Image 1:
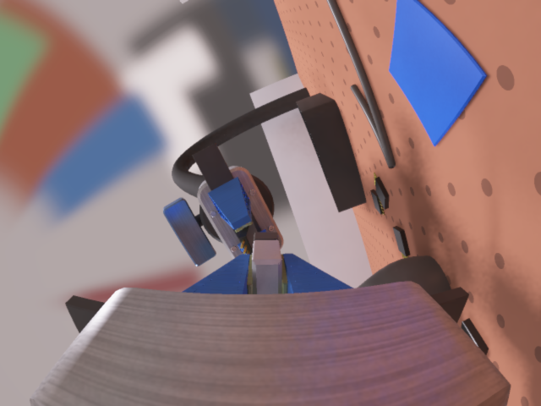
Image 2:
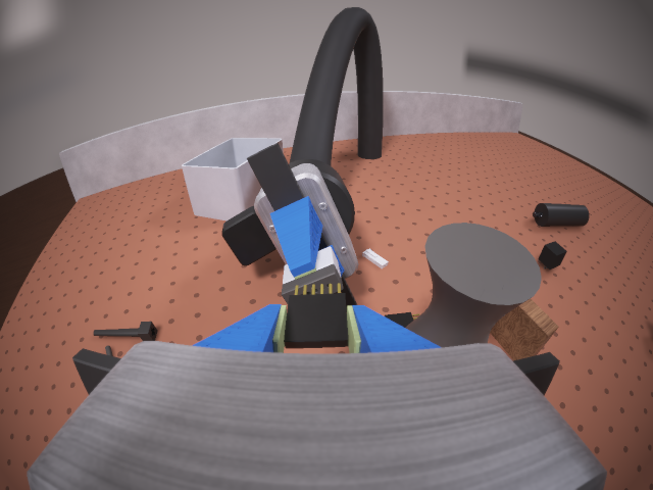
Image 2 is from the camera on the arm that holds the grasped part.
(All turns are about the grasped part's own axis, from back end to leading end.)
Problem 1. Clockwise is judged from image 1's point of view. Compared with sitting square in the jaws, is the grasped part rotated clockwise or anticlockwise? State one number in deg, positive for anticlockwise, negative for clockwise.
-5

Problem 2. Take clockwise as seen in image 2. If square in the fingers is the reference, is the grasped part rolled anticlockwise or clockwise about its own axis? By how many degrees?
anticlockwise, 5 degrees

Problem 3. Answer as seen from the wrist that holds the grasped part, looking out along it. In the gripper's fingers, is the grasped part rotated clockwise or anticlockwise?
anticlockwise
